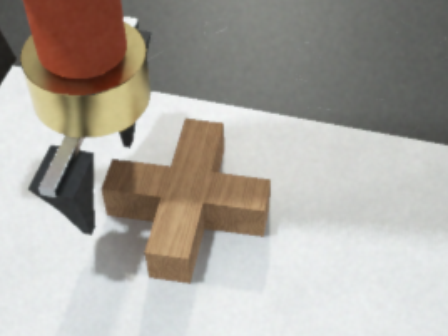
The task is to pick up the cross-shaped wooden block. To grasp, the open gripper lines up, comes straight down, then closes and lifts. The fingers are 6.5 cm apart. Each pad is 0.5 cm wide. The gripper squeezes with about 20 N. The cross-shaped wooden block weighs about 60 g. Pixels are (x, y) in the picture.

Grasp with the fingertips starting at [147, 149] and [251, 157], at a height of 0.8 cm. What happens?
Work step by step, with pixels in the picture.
Way in: clear.
The fingers overlap it by 1.5 cm from their tips.
Width at the pads: 2.4 cm
Once gripped, the pads press on it head-on.
Weight: about 60 g
Center of mass: [187, 197], 4.0 cm horizontally from the middle of where it's gripped
The pads can hold that.
Answer: It's held firmly, and lifts cleanly.
